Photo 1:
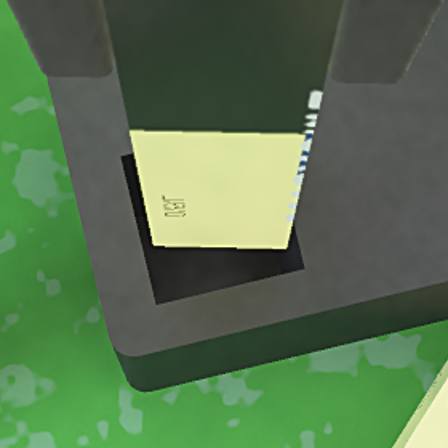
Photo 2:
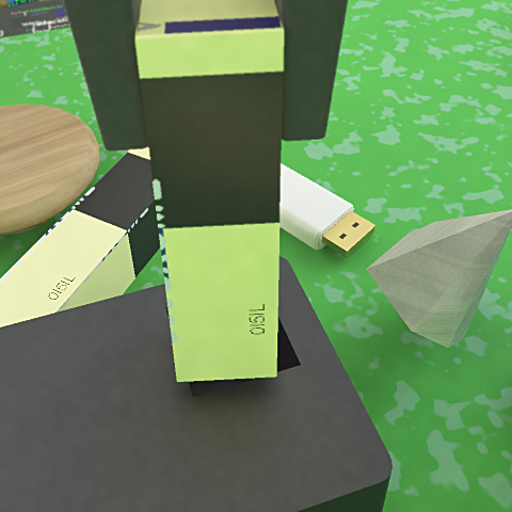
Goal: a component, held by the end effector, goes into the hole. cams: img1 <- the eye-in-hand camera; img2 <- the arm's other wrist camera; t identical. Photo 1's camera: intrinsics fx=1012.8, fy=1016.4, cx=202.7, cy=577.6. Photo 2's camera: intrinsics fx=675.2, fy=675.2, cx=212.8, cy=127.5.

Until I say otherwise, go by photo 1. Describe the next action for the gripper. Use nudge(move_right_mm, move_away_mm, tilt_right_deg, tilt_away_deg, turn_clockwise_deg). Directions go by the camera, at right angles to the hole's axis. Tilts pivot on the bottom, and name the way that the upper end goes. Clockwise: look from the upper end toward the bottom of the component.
nudge(-1.3, -3.4, 0, 2, -15)
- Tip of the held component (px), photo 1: [221, 180]
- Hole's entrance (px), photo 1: [212, 212]
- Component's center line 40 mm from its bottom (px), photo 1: [223, 45]
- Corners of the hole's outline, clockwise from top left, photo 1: [120, 156], [269, 119], [304, 269], [156, 305]
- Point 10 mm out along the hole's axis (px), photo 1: [212, 186]
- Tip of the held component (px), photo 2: [224, 338]
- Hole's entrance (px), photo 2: [230, 335]
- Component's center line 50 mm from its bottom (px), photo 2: [214, 146]
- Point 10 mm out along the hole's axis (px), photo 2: [228, 305]
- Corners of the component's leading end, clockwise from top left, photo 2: [178, 304], [267, 299], [276, 377], [177, 382]
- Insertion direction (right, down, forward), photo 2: [0.04, 0.80, 0.60]
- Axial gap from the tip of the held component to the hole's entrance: 4 mm
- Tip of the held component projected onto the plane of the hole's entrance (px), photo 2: [225, 349]
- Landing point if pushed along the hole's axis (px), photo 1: [221, 190]
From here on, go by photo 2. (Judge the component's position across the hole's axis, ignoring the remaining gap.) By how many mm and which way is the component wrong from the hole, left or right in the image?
1 mm left
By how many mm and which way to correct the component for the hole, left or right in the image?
1 mm right
